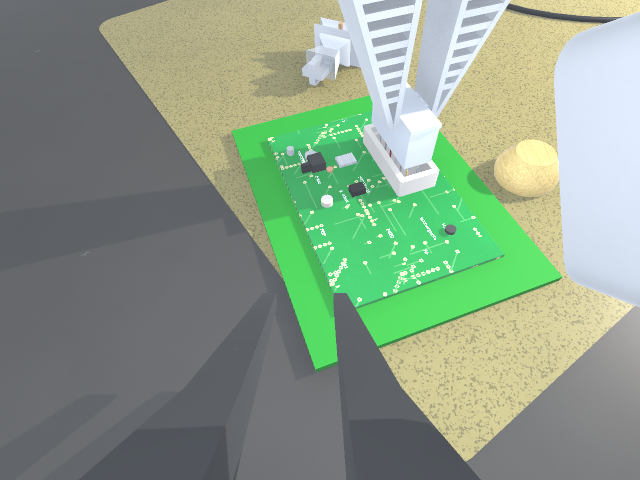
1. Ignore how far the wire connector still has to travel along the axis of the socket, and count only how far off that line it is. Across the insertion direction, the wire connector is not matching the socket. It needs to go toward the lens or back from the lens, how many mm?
Toward the lens, 2.2 mm.
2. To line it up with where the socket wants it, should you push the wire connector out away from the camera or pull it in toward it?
Pull in
